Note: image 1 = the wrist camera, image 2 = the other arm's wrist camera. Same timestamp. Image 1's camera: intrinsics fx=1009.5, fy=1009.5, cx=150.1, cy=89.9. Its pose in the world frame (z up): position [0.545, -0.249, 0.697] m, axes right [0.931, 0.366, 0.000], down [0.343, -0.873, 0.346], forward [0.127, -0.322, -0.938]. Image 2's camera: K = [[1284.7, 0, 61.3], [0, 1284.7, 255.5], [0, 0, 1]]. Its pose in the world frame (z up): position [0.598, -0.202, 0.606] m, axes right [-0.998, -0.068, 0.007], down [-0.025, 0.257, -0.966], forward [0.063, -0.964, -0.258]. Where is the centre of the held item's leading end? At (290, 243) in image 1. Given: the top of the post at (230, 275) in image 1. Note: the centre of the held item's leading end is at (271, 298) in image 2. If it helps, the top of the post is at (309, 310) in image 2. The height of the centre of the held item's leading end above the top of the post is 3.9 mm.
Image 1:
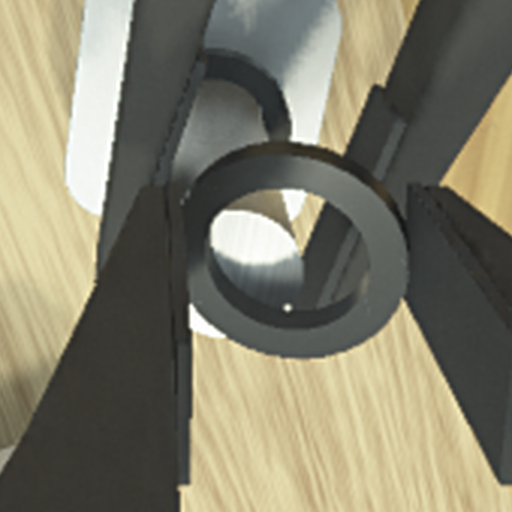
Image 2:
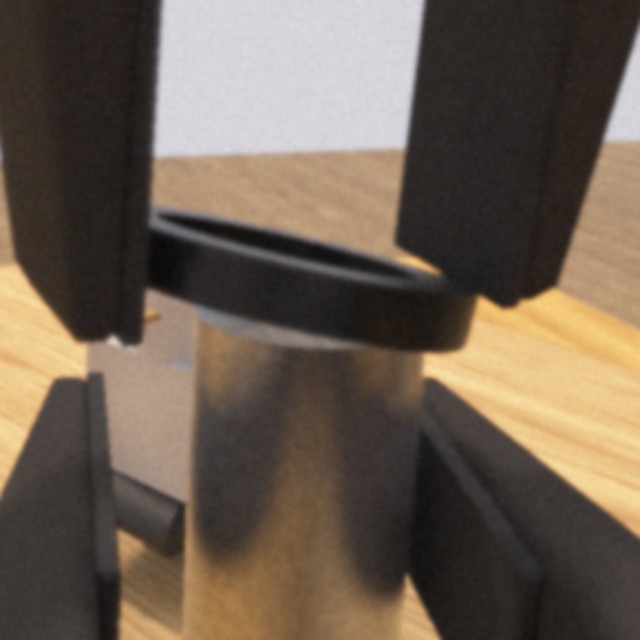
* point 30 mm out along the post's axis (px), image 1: (250, 411)
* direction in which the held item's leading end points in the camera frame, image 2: [-0.22, 0.97, 0.13]
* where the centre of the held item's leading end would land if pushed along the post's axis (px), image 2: (269, 343)
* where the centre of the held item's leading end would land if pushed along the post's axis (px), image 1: (286, 229)

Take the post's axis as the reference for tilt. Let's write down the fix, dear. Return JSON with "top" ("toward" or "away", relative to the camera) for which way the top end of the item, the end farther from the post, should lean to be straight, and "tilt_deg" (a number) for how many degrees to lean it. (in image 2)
{"top": "toward", "tilt_deg": 10}

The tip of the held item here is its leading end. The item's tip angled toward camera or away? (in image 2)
toward

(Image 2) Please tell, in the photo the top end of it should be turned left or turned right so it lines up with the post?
left

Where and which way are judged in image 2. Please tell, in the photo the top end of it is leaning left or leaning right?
right

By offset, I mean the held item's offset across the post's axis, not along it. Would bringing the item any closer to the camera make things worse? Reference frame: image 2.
Yes

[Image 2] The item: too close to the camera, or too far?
Too close

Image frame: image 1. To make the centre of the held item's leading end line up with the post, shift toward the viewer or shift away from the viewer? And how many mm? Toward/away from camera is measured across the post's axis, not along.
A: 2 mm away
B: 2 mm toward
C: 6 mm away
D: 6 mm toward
C

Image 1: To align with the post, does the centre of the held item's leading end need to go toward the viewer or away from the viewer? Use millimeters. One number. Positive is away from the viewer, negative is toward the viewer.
6
